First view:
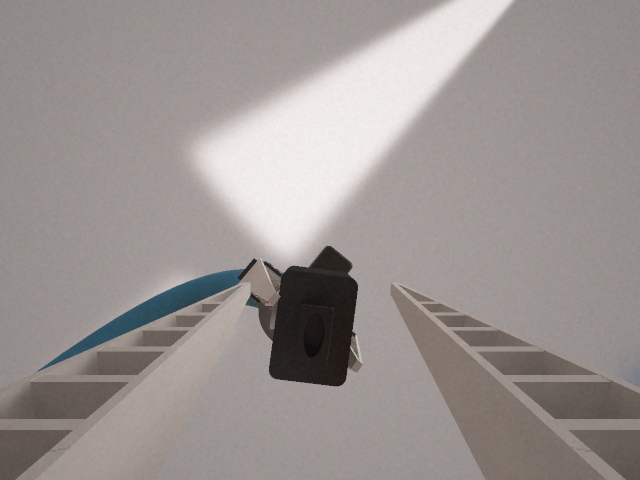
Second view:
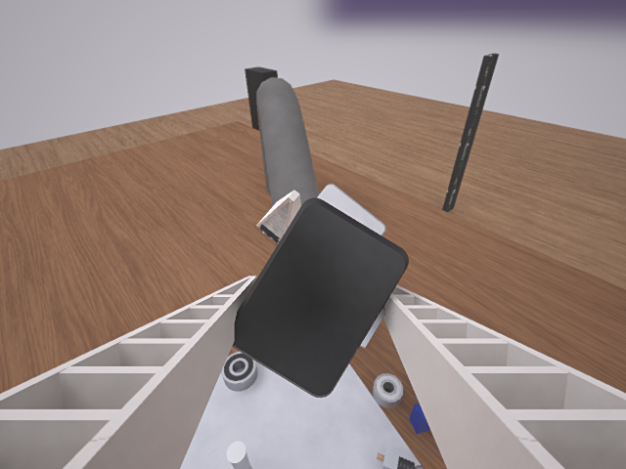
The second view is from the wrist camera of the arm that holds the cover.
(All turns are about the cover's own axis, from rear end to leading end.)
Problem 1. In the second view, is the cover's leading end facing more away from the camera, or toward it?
Away
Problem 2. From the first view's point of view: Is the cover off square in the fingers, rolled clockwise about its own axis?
No
